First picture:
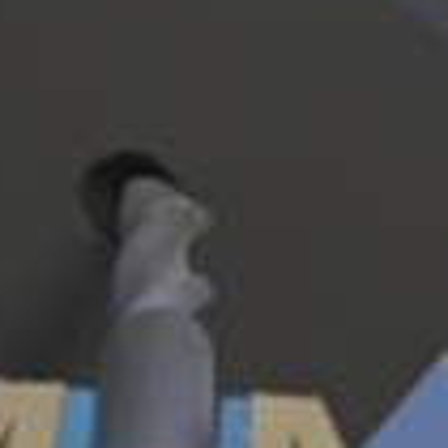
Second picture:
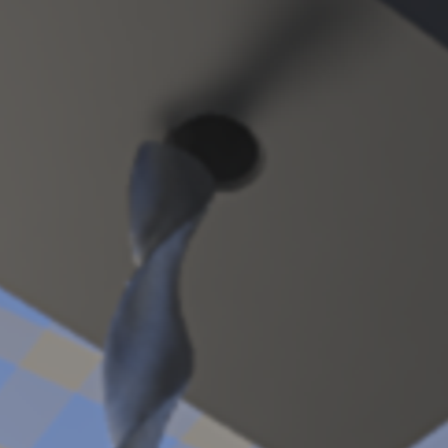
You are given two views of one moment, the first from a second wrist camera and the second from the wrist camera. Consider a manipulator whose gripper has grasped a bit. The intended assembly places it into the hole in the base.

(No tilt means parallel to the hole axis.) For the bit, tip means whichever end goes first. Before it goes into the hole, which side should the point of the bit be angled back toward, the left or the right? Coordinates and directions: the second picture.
It should be angled back toward the right.
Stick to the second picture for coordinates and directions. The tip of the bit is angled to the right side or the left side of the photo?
It is angled to the left side.
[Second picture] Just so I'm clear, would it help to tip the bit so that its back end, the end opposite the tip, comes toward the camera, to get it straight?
Yes
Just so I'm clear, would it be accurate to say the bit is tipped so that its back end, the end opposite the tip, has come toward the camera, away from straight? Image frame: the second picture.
No
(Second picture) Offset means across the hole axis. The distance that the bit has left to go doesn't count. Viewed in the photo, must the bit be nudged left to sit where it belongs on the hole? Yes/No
No
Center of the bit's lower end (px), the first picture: (165, 208)
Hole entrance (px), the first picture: (126, 200)
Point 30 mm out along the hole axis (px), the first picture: (128, 351)
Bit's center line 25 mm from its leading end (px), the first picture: (161, 299)
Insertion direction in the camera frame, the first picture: [-0.05, -0.27, 0.96]
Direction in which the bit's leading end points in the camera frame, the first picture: [-0.02, -0.17, 0.99]
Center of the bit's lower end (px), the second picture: (175, 162)
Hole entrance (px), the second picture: (213, 153)
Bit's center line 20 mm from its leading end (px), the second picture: (152, 333)
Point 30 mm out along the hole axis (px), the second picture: (170, 391)
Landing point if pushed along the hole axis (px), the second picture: (177, 150)
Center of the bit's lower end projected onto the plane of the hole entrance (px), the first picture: (165, 200)
